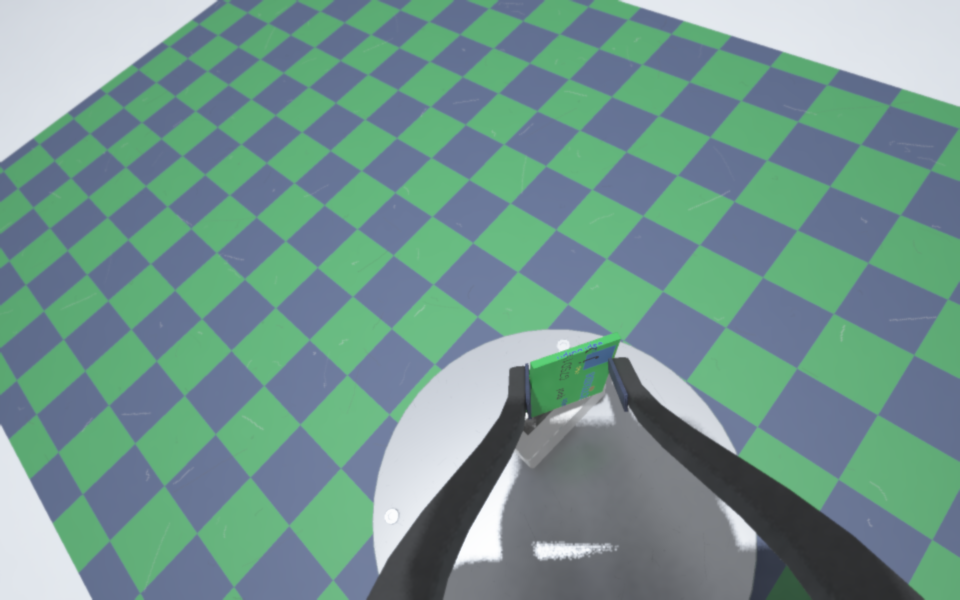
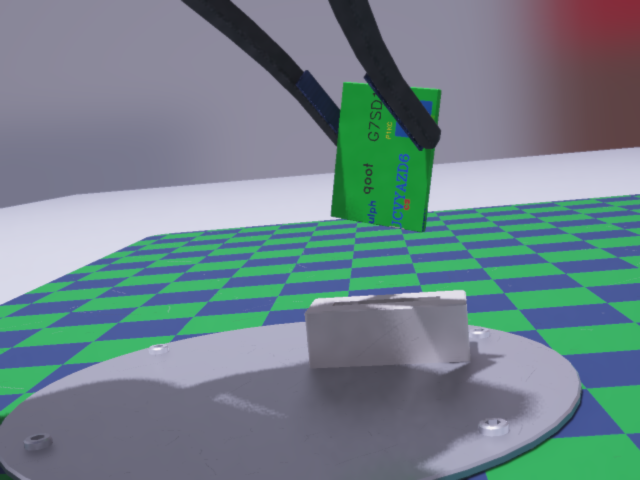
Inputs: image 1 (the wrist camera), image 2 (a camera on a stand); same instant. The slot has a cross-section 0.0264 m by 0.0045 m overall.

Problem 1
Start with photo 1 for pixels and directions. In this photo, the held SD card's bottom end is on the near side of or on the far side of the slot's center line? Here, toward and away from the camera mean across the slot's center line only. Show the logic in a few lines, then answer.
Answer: Photo 1: lower end at (564, 402), slot at (550, 403)
Photo 2: lower end at (376, 224), slot at (386, 300)
Let g be the gap along the axis, d the offset away from photo 1's camera, and s the offset to the right in photo 1
s ≈ 4.5 mm
In photo 1 it looks -0.5 mm out along the axis: 0.29 g + 0.96 d - 0.04 s = -0.5
In photo 2 it looks 18.0 mm out along the axis: 0.98 g + 0.15 d - 0.13 s = 18.0
Solving: g = 19.9 mm, d = -6.4 mm
Final answer: near side
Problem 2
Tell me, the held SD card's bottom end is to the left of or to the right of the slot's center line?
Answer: right
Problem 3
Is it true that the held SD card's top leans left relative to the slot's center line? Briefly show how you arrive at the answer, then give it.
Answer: Lower end at (564, 402)
30 mm back along its center line: (575, 353)
If it were straight, that would be at (559, 367)
The difference has a component of 18.8 px right
At about 4.01 px/mm, that's 18.8 / 4.01 = 4.7 mm
Its top leans asin(4.7 / 30) = 9° that way, so its lower end points left
Final answer: no
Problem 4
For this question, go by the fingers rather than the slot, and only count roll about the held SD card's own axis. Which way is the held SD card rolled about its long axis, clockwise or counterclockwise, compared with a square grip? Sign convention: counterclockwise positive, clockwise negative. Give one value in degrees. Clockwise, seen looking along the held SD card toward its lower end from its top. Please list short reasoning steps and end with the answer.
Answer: Across its lower end, its midline runs from (527, 415) to (600, 389)
Square in the fingers, that would run from (524, 403) to (604, 400)
So it's rolled about 18° counterclockwise
Final answer: 18
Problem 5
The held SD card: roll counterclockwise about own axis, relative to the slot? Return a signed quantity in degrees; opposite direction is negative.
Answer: -22
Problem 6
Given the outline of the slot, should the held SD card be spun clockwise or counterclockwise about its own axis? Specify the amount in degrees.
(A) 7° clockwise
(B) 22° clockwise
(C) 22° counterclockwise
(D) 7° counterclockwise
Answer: C
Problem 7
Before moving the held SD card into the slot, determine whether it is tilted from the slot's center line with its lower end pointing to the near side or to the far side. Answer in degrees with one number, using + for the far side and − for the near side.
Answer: -6
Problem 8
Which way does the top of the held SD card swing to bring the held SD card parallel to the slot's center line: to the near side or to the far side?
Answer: near side
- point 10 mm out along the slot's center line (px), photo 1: (548, 394)
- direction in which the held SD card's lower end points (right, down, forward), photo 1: [0.05, 0.57, 0.82]
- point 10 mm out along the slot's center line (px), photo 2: (383, 260)
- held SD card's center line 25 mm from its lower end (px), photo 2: (387, 116)
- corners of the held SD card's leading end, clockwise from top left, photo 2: (330, 216), (334, 216), (425, 231), (421, 232)
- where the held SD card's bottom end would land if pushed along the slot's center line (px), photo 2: (383, 307)
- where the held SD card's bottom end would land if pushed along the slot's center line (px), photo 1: (567, 419)
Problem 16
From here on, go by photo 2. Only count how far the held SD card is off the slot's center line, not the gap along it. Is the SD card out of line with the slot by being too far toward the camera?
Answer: Yes
